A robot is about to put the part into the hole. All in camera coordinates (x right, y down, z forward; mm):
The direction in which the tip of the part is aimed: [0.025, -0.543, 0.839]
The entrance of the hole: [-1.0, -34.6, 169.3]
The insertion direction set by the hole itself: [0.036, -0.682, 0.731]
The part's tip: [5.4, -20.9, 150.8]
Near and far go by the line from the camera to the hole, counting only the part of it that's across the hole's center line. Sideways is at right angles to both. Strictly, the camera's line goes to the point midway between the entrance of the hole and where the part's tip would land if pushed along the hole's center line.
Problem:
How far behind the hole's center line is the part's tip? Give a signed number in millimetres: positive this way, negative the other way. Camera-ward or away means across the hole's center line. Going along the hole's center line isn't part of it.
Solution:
-2.9

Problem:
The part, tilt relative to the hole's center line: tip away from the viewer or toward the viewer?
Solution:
Away

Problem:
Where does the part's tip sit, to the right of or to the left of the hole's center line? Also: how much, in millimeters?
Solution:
7.2 mm right
